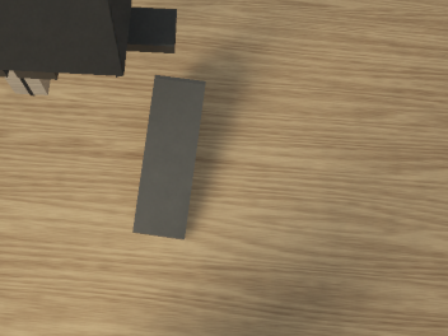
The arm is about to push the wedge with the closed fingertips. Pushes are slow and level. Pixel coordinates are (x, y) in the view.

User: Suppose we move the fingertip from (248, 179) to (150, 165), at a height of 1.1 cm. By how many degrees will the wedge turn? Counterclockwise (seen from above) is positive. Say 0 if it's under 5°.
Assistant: -45
